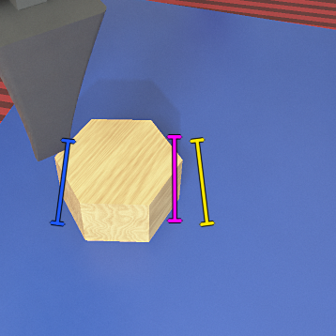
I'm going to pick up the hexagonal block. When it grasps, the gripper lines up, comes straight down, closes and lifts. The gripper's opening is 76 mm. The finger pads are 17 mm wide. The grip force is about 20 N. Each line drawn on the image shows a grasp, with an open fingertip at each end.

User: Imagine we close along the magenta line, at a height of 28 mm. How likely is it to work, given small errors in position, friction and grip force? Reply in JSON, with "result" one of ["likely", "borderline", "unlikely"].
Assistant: {"result": "unlikely"}
